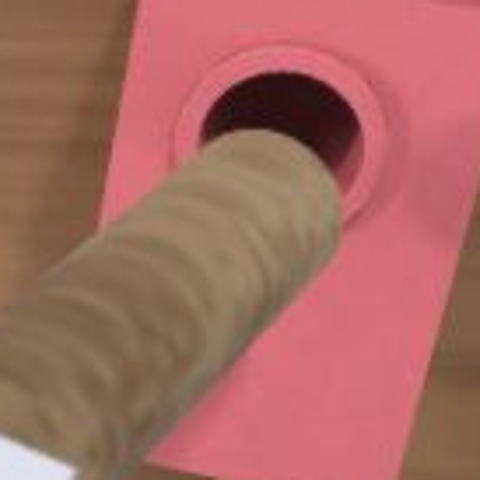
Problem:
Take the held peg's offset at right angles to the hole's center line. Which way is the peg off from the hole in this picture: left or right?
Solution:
left

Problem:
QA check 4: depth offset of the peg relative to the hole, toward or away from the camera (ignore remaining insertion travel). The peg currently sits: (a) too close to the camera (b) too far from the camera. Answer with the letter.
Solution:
b

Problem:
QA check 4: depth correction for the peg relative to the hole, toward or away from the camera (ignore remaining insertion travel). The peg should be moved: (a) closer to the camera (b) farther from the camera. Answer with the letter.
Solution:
a

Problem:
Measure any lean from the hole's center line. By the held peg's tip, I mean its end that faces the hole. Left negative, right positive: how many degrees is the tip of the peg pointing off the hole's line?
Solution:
18°

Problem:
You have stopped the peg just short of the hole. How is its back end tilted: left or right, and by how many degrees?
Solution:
Left, 18°

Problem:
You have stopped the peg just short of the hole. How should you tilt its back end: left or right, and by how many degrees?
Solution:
Right, 18°
